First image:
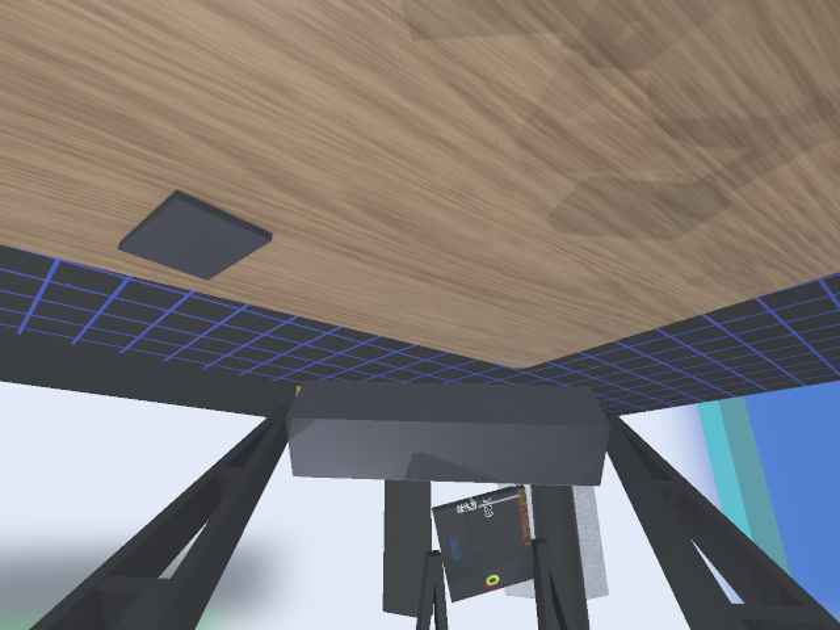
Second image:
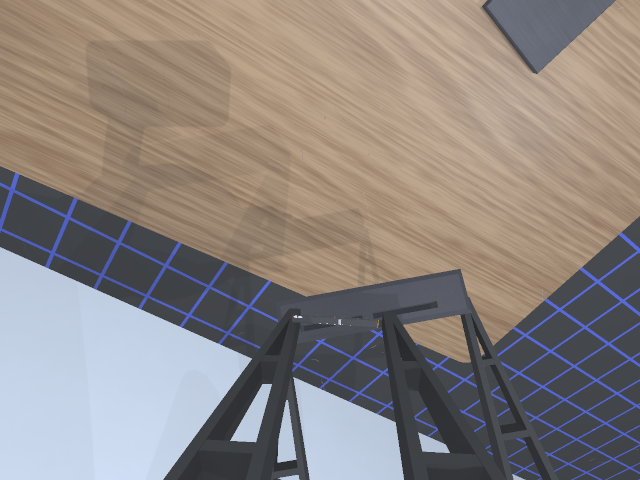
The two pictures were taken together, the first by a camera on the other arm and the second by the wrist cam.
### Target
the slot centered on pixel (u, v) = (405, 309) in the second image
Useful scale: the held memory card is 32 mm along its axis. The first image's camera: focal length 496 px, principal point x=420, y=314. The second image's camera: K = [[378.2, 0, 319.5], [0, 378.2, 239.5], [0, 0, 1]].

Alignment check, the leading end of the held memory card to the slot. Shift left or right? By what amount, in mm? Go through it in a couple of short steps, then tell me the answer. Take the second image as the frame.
Leading end at x=351, y=320, slot at x=405, y=309
Gap along the axis ≈ 7.0 mm
Pushed straight in, it lands at x=351, y=321
Its miss has a component of 54.5 px left
Scale that way ≈ 2.69 px/mm
Offset = 54.5 / 2.69 = 20.3 mm
Answer: 20.3 mm right

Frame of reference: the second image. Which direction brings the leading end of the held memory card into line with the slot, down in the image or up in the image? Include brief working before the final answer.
Leading end at x=351, y=320, slot at x=405, y=309
Gap along the axis ≈ 7.0 mm
Pushed straight in, it lands at x=351, y=321
Its miss has a component of 11.2 px down in the image
Scale that way ≈ 2.72 px/mm
Offset = 11.2 / 2.72 = 4.1 mm
Answer: up

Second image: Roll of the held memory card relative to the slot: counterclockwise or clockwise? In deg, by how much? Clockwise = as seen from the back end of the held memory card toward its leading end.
14° clockwise

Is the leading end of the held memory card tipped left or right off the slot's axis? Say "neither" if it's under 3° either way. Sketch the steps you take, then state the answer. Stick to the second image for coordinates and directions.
Leading end at x=351, y=320
30 mm back along its center line: x=334, y=321
If it were straight, that would be at x=351, y=317
The difference has a component of 17.0 px left
At about 3.56 px/mm, that's 17.0 / 3.56 = 4.8 mm
Its back end leans asin(4.8 / 30) = 9° that way, so its leading end points right
Answer: right

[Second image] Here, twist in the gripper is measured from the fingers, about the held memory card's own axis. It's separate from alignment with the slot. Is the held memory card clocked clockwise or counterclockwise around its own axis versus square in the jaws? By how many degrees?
2° clockwise

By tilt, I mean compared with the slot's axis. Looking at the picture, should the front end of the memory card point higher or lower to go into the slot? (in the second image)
lower

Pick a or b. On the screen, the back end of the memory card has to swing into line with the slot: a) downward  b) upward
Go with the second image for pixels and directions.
b
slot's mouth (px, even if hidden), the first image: x=396, y=471
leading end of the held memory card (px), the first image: x=478, y=497
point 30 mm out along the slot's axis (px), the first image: x=399, y=559
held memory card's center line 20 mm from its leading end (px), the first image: x=487, y=555
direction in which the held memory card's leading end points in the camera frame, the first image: [-0.17, -0.91, -0.37]
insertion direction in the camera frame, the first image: [-0.01, -0.92, -0.39]
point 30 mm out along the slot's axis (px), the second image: x=419, y=304
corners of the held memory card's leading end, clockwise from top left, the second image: x=318, y=315, x=385, y=319, x=385, y=326, x=318, y=321
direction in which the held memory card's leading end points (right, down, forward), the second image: [0.23, 0.20, 0.95]
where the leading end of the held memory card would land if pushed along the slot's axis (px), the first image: x=479, y=475

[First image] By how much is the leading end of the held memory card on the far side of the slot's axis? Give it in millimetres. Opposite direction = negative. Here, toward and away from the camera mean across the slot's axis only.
-1.0

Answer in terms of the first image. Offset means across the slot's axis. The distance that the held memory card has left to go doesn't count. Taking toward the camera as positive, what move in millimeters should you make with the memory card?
-1.0 mm

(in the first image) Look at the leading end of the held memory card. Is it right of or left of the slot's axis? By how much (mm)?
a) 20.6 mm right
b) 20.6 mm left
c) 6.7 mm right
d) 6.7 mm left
a
